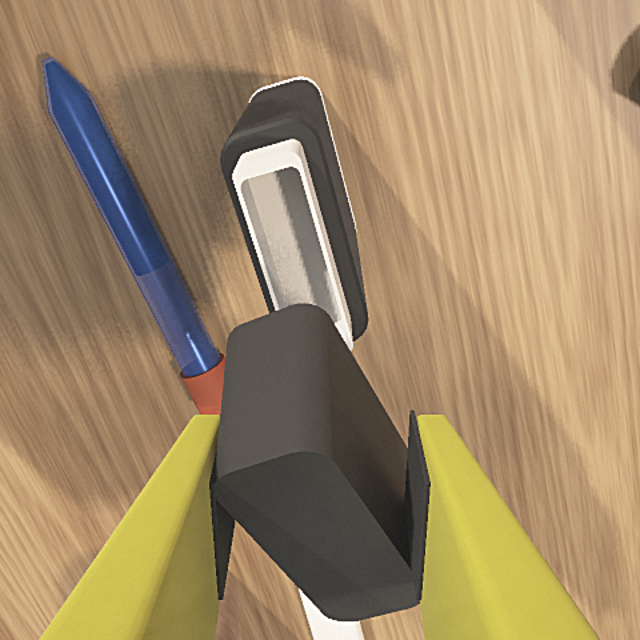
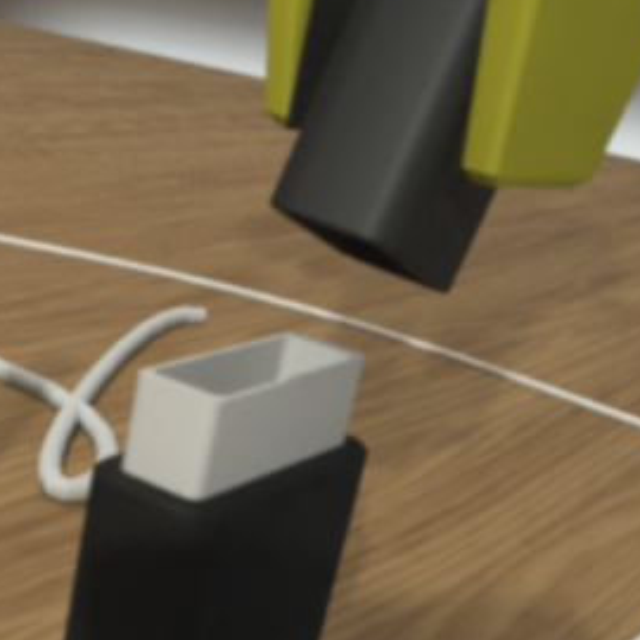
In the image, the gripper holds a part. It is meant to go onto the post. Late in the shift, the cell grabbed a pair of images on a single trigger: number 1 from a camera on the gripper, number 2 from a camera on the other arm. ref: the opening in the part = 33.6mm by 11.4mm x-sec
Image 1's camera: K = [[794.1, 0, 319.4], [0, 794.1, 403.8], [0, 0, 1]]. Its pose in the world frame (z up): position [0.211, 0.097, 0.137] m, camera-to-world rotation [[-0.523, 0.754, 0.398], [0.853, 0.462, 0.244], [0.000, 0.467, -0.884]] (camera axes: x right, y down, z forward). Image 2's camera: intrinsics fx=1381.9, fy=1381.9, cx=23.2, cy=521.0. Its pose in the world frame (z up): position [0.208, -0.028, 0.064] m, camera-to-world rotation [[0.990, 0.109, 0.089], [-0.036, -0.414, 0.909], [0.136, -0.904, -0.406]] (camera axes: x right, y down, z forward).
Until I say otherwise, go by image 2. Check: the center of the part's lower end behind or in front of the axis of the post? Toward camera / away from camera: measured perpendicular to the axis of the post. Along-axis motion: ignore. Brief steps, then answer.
Image 2: leading end at (364, 253), post at (258, 363)
Image 1: leading end at (324, 401), post at (295, 265)
Let g be the gap along the axis, d the offset away from image 2's camera, and s the offset to the right in image 2
s ≈ 8.6 mm
In image 2 it looks 14.5 mm out along the axis: 0.96 g + 0.27 d - 0.01 s = 14.5
In image 1 it looks 5.9 mm across the axis (right is positive): 0.74 d - 0.67 s = 5.9
Solving: g = 10.8 mm, d = 15.8 mm
Final answer: behind
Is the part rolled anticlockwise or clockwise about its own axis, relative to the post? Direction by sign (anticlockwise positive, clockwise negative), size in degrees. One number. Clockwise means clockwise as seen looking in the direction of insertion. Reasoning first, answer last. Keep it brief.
Across its leading end, its midline runs from (304, 230) to (426, 277)
Matched to the post, that would run from (308, 232) to (423, 275)
So it's rolled about 9° anticlockwise
Final answer: +9
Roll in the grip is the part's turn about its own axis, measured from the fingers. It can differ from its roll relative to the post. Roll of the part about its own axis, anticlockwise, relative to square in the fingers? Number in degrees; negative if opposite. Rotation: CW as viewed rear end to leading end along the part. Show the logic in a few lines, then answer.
Across its leading end, its midline runs from (304, 230) to (426, 277)
Square in the fingers, that would run from (316, 237) to (415, 270)
So it's rolled about 25° anticlockwise
Final answer: +25
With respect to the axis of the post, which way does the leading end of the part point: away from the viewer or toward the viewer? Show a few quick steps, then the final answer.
If it were straight, the part would be seen about 79° from end-on
It's seen about 94° from end-on
Its rear end leans 94 - 79 = 15° away from the viewer, so its leading end points toward the viewer
Final answer: toward
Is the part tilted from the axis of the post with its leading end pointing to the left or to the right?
left
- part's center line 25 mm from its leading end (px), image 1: (328, 541)
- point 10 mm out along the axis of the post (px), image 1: (294, 288)
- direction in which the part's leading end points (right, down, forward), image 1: [-0.02, -0.72, 0.69]
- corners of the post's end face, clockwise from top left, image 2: (133, 371), (293, 330), (369, 355), (215, 403)
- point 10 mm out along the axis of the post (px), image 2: (277, 273)
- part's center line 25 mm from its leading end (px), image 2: (460, 40)
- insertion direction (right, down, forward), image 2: [-0.14, 0.90, 0.41]
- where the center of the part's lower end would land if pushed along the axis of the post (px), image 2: (342, 342)
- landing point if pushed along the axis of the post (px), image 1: (323, 370)
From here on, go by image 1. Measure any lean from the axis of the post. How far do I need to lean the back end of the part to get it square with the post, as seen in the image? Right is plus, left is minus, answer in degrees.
-2°
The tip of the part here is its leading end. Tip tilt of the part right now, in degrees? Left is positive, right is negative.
+2°
